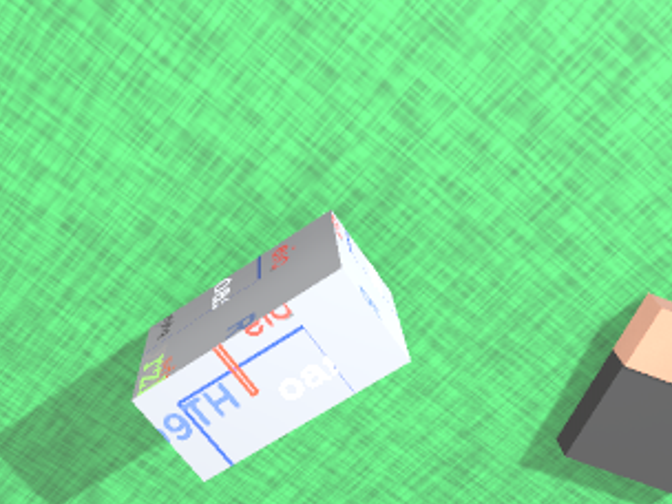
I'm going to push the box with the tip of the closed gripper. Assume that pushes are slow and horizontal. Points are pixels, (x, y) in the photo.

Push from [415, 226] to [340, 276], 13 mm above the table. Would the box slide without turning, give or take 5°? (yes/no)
yes
